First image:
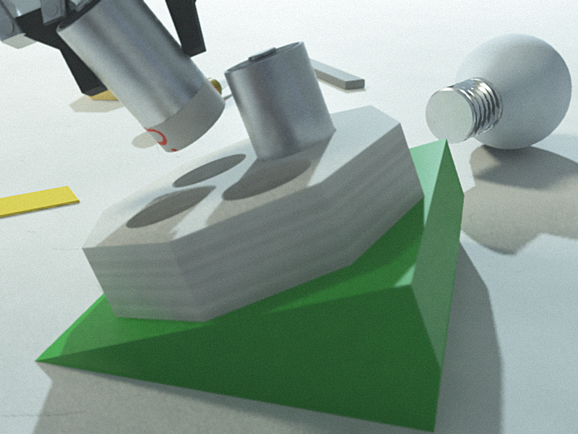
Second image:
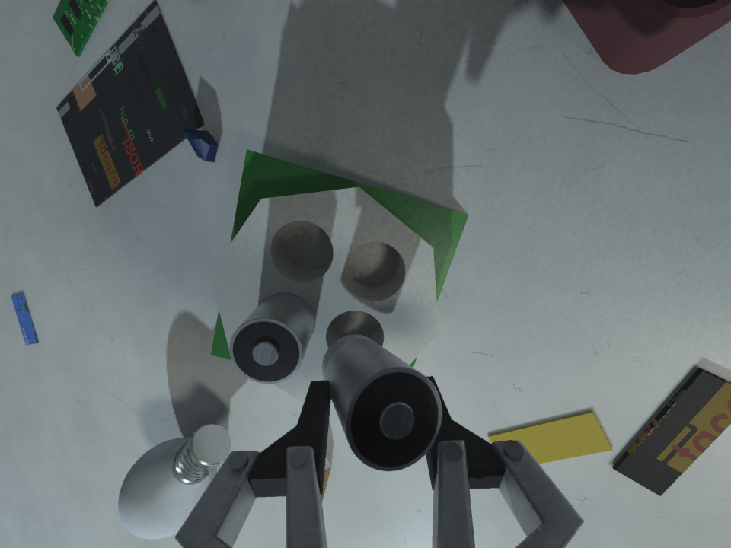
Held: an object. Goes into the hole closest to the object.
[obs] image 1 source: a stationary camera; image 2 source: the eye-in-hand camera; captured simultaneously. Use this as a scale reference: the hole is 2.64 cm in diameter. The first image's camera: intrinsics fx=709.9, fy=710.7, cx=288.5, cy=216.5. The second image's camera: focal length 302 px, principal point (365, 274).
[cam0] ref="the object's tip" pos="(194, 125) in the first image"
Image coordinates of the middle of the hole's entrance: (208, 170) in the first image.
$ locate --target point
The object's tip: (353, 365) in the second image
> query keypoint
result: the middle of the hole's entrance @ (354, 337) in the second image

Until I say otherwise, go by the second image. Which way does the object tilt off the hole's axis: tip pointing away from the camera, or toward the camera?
away
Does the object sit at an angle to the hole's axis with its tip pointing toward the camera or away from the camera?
away
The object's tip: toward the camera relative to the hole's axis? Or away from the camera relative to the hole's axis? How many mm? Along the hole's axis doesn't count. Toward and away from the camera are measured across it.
away, 5.4 mm
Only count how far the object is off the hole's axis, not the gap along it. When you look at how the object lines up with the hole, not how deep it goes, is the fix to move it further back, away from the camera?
No
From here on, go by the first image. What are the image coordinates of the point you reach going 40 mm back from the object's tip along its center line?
(112, 29)
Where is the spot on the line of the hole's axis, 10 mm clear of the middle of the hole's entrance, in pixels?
(197, 142)
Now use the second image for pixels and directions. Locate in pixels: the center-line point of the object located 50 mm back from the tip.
(396, 419)
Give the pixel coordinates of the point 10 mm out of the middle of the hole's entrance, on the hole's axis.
(354, 348)
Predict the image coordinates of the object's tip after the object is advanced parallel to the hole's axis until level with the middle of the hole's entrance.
(354, 348)
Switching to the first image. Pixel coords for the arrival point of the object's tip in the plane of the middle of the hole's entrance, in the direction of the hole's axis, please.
(211, 165)
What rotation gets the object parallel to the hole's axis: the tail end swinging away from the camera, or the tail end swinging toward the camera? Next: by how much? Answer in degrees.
away, 13°
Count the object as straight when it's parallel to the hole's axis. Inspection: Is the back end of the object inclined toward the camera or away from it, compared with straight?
The back end is inclined 13° toward the camera.
